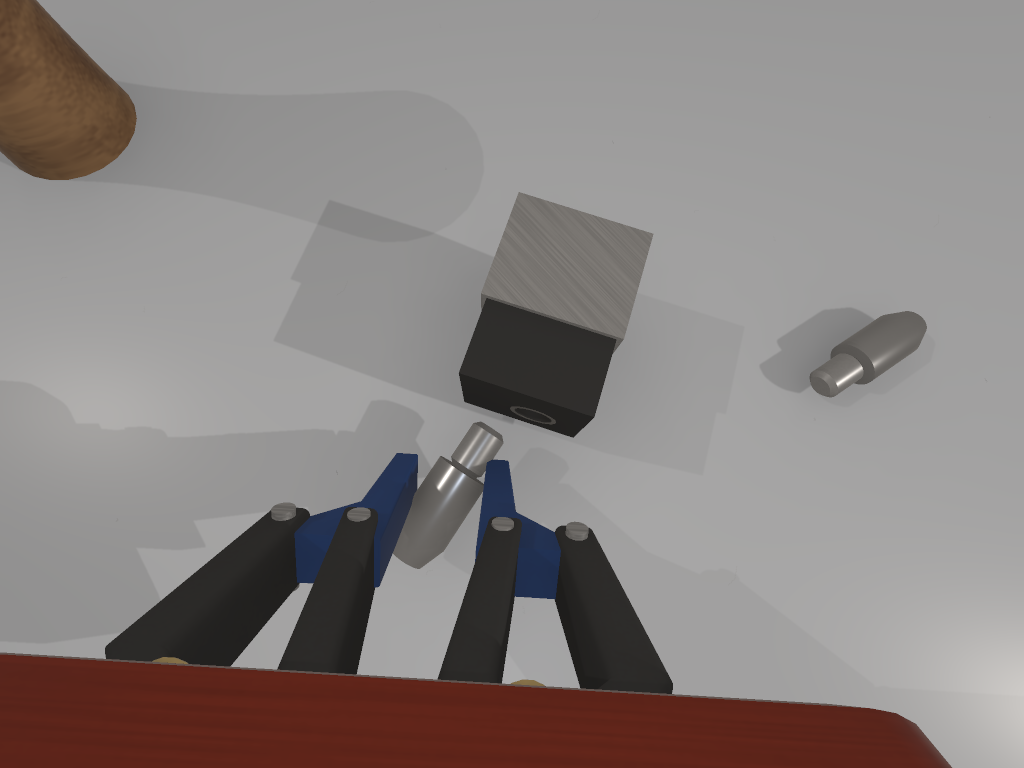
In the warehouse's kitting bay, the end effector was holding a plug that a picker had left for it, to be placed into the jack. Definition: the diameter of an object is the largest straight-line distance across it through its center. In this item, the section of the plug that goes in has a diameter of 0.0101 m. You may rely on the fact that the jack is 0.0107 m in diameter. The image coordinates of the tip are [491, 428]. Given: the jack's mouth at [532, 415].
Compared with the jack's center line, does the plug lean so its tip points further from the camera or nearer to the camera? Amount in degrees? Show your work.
If it were straight, the plug would be seen about 80° from end-on
It's seen about 88° from end-on
Its back end leans 88 - 80 = 8° further from the camera, so its tip points nearer to the camera
So: 8° nearer

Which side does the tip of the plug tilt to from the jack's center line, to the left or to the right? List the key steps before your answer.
Tip at [491, 428]
30 mm back along its center line: [429, 521]
If it were straight, that would be at [455, 535]
The difference has a component of 29.3 px to the left
At about 3.75 px/mm, that's 29.3 / 3.75 = 7.8 mm
Its back end leans asin(7.8 / 30) = 15° that way, so its tip points to the right
So: right

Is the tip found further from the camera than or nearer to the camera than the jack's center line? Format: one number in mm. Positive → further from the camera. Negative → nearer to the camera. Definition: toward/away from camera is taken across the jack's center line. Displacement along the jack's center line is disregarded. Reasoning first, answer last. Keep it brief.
Tip at [491, 428], jack at [532, 415]
Gap along the axis ≈ 6.4 mm
Pushed straight in, it lands at [498, 407]
Its miss has a component of 3.0 px further from the camera
Scale that way ≈ 0.77 px/mm
Offset = 3.0 / 0.77 = 3.9 mm
So: 3.9
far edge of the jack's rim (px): [531, 419]
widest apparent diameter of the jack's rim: 39 px
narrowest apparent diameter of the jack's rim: 9 px
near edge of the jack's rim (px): [534, 411]
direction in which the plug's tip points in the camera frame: [0.55, -0.82, 0.13]
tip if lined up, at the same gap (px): [525, 437]
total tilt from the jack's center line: 17°
